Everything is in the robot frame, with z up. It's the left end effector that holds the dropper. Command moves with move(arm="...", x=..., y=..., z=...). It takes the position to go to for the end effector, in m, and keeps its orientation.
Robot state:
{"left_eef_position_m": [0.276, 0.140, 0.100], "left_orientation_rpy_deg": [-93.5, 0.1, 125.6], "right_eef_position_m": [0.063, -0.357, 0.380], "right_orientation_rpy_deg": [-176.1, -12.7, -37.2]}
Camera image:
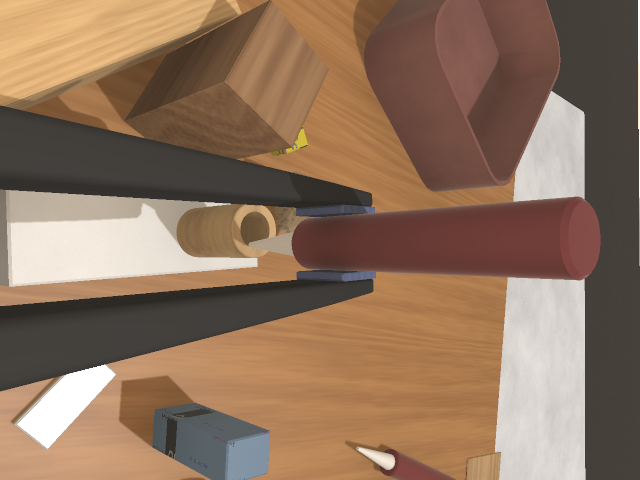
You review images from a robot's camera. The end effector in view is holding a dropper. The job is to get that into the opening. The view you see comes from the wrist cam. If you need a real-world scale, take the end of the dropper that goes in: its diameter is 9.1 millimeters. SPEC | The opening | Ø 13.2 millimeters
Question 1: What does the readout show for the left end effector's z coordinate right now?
0.100 m
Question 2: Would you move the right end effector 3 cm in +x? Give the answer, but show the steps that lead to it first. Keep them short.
Now at [0.063, -0.357, 0.380]
Move by [0.030, 0.000, 0.000]
x: 0.063 + 0.030 = 0.093
y: -0.357 + 0.000 = -0.357
z: 0.380 + 0.000 = 0.380
So: move(arm="right", x=0.093, y=-0.357, z=0.380)
